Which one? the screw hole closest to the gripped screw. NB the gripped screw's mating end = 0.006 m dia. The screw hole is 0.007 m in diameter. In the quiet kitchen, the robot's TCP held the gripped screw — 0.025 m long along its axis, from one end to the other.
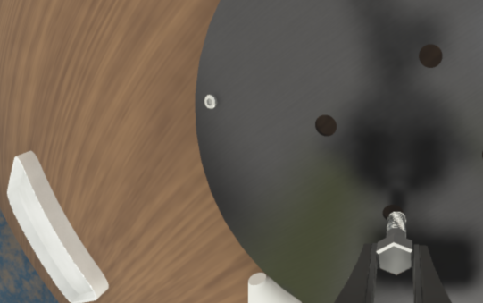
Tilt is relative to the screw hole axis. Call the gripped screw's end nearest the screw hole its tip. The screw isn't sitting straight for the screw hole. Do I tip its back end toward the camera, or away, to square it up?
Away

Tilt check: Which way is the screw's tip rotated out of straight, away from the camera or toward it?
The tip is rotated 6° away from the camera.

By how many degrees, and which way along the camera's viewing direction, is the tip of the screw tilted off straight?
6° away from the camera

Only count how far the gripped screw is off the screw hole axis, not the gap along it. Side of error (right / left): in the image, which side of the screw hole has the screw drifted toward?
Right

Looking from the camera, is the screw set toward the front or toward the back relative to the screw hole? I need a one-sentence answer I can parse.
It is set toward the back.
